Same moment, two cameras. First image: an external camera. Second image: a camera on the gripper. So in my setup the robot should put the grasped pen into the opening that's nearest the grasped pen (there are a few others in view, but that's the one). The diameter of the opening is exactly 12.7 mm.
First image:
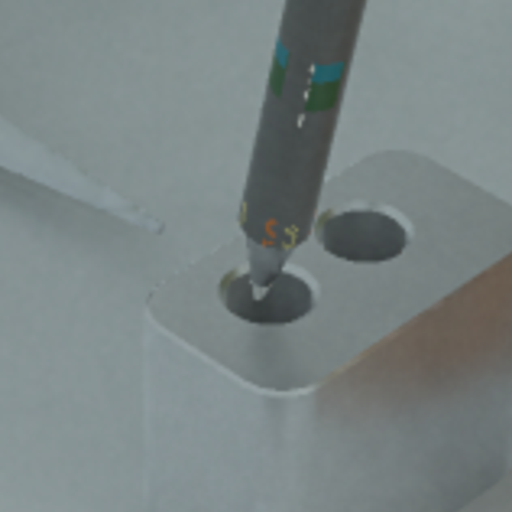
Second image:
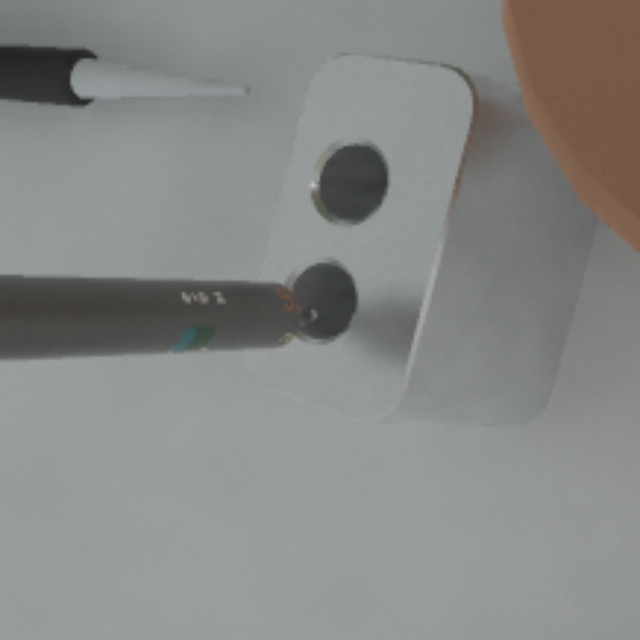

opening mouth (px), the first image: (269, 292)
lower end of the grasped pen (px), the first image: (257, 298)
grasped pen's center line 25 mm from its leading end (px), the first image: (285, 176)
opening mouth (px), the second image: (318, 300)
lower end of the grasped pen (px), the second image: (314, 314)
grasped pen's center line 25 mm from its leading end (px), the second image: (242, 315)
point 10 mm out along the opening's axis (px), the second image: (281, 296)
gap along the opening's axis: 0.3 mm
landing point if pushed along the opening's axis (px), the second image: (315, 314)
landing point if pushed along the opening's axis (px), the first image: (257, 299)

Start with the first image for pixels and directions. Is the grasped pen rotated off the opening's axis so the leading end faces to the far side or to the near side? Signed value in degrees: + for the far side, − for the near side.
8.6

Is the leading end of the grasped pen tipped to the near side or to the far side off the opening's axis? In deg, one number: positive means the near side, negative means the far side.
-8.6

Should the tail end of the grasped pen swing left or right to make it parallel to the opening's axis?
left

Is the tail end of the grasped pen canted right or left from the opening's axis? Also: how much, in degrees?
7.7 degrees right

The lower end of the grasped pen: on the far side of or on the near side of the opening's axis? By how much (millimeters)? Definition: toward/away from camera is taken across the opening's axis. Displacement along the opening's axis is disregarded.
1.8 mm to the near side

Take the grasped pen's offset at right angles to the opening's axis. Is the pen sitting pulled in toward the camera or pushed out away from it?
Pulled in toward the camera, 1.8 mm.

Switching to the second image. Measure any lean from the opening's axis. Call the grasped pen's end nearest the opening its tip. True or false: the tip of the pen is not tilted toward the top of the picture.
False

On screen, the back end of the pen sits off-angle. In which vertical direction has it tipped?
Down
